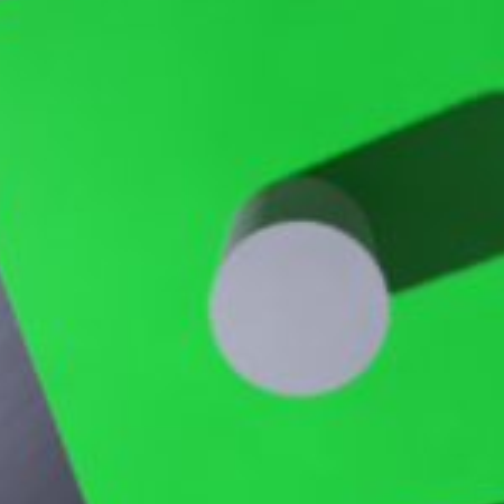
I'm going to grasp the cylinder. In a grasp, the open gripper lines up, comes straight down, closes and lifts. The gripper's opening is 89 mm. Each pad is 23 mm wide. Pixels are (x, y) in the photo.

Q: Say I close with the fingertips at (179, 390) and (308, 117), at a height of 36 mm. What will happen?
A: It's held firmly, and lifts cleanly.
